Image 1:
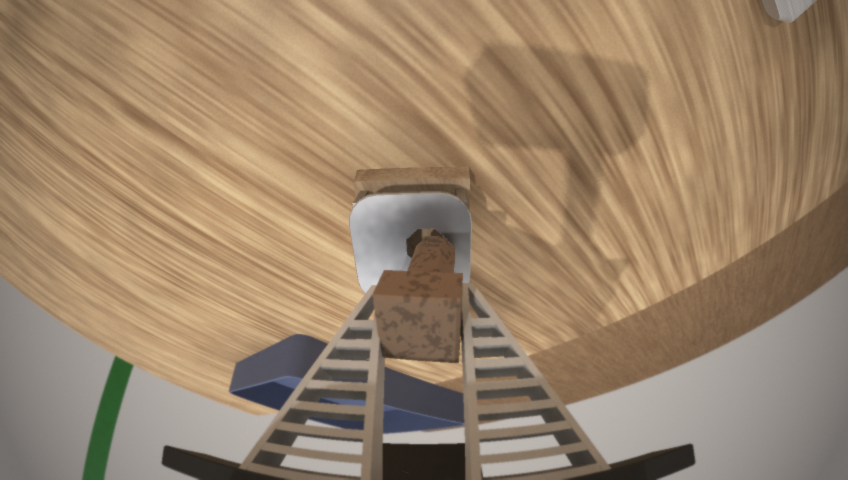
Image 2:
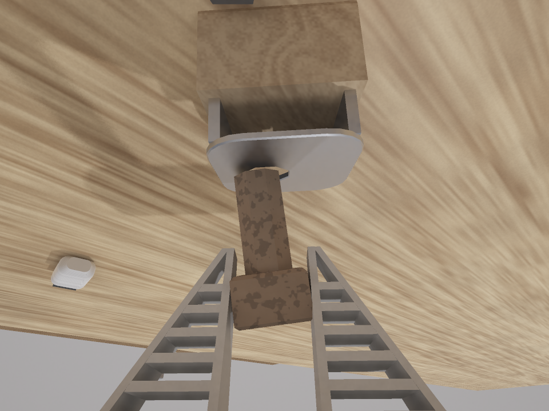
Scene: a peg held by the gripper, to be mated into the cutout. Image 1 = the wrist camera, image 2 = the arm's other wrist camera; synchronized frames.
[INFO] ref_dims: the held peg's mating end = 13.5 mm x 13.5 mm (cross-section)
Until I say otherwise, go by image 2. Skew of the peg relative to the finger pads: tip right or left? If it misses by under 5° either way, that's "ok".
left
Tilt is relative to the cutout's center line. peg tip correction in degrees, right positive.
5
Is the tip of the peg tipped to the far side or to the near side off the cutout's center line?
near side
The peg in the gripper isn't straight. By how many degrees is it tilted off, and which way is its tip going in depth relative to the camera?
3°, tip toward the camera
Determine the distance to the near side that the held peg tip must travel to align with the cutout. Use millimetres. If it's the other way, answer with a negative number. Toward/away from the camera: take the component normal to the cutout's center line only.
-2.1
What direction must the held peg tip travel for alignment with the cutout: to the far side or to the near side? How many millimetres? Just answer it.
far side, 2.1 mm
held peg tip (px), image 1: [435, 253]
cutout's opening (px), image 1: [427, 246]
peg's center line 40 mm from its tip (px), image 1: [418, 326]
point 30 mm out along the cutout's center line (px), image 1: [422, 300]
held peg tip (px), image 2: [256, 176]
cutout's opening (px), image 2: [266, 175]
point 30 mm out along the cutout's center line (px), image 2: [270, 271]
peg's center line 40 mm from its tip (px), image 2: [274, 309]
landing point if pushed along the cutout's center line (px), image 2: [256, 173]
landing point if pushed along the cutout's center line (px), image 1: [435, 252]
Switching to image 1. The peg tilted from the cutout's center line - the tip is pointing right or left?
right
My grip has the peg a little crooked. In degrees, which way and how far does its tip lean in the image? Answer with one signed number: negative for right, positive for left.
-5°
